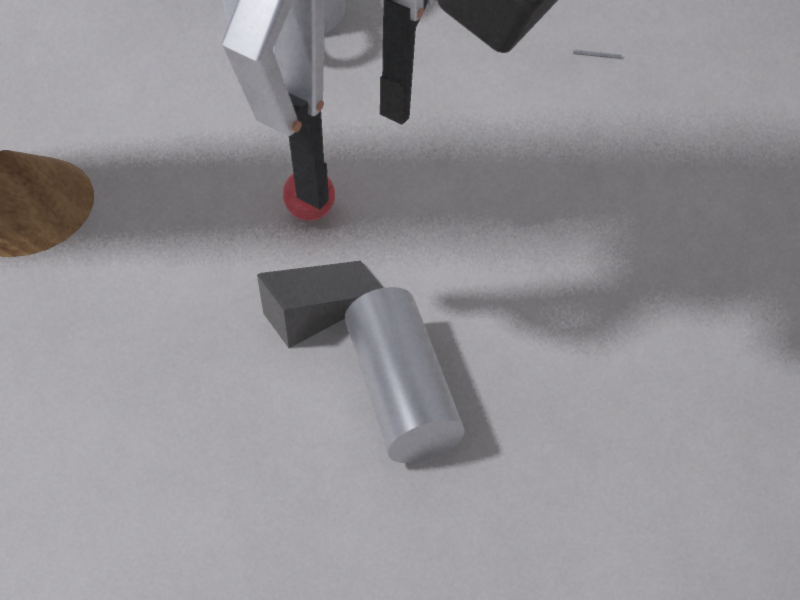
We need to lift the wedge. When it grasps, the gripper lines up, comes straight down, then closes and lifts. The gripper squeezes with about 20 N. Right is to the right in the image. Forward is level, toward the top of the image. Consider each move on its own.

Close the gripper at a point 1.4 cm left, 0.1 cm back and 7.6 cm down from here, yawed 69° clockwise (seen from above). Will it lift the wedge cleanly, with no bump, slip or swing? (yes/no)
no

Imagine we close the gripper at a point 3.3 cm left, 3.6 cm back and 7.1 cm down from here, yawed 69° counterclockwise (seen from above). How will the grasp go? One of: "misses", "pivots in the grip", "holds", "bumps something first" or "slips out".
holds

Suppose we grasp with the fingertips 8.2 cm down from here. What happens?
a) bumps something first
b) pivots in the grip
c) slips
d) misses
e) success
a

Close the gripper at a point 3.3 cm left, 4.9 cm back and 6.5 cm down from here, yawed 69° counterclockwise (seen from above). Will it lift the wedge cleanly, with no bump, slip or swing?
Yes.

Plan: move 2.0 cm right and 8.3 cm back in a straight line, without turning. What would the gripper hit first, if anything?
Nothing

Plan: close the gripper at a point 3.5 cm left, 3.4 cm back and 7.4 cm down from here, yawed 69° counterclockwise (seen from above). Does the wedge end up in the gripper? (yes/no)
yes

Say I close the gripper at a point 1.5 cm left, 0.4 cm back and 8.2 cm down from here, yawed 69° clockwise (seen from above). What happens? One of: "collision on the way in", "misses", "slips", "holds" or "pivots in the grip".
slips

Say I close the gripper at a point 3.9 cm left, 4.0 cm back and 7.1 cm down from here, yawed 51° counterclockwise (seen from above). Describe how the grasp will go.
It's held firmly, and lifts cleanly.

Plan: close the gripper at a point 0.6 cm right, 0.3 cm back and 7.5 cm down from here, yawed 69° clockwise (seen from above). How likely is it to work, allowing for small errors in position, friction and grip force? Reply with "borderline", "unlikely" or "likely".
unlikely

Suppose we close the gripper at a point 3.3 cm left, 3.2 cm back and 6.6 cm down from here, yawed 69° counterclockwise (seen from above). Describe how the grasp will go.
It's held firmly, and lifts cleanly.
